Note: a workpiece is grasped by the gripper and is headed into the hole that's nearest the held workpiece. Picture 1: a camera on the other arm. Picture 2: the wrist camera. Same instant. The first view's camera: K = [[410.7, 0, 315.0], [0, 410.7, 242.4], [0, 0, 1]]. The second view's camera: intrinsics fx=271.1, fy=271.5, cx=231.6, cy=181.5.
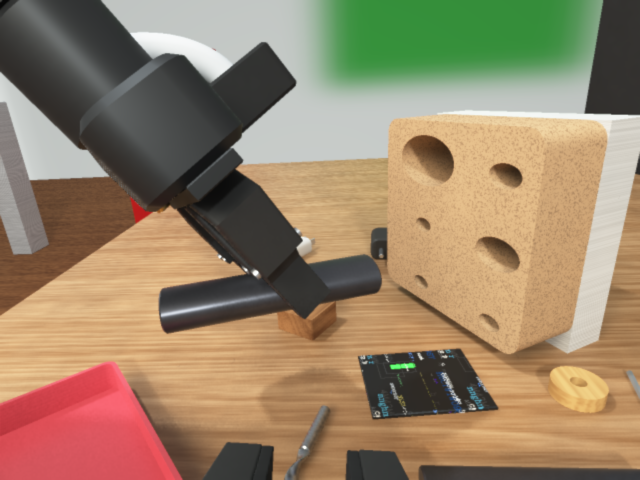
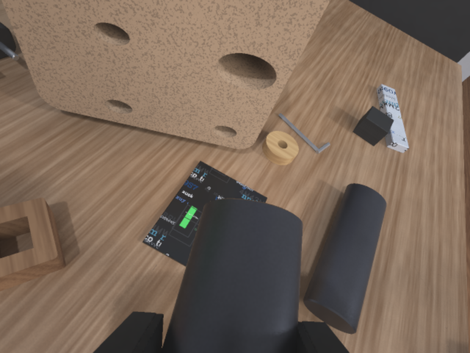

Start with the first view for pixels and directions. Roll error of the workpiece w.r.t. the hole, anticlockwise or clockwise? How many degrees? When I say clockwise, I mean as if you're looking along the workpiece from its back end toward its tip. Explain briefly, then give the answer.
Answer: Across its tip, its midline runs from (367, 255) to (371, 290)
Matched to the hole, that would run from (369, 256) to (369, 289)
So it's rolled about 15° anticlockwise
Answer: anticlockwise, 15°

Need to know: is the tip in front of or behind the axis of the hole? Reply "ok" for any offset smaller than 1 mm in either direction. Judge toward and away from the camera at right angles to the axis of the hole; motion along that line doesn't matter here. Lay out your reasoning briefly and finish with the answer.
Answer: The first view: tip at (369, 273), hole at (496, 254)
The second view: tip at (252, 215), hole at (246, 72)
Let g be the gap along the axis, d the offset away from the first view's camera, and s the offset downward in the first view
s ≈ -7.7 mm
In the first view it looks 61.0 mm out along the axis: 0.71 g + 0.7 d + 0.01 s = 61.0
In the second view it looks 3.4 mm across the axis (right is positive): -0.97 d + 0.22 s = 3.4
Solving: g = 91.2 mm, d = -5.3 mm
Answer: in front

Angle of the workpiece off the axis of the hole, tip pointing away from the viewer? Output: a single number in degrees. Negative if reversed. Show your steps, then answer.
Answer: Tip at (369, 273)
50 mm back along its center line: (275, 290)
If it were straight, that would be at (279, 296)
The difference has a component of 3.6 px away from the viewer
At about 0.54 px/mm, that's 3.6 / 0.54 = 6.7 mm
Its back end leans asin(6.7 / 50) = 8° that way, so its tip points toward the viewer
Answer: -8

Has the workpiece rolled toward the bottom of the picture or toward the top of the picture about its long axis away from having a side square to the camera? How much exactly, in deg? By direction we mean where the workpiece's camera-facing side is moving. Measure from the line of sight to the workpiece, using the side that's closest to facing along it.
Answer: down, 12°

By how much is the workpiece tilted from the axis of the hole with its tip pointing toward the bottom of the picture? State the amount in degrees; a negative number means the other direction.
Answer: 4
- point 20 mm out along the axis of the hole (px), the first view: (471, 261)
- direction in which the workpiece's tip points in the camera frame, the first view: [0.96, -0.15, 0.24]
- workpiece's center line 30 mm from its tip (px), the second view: (236, 310)
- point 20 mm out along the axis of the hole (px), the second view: (246, 96)
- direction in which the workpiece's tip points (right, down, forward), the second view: [0.19, -0.80, 0.57]
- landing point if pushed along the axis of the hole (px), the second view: (253, 57)
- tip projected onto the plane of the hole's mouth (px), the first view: (498, 240)

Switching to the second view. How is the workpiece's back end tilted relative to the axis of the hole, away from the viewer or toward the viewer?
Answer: toward

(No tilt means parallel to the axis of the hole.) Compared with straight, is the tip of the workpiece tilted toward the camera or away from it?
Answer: The tip is tilted 2° away from the camera.

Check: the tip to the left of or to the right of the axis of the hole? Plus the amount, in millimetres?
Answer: right, 3.6 mm
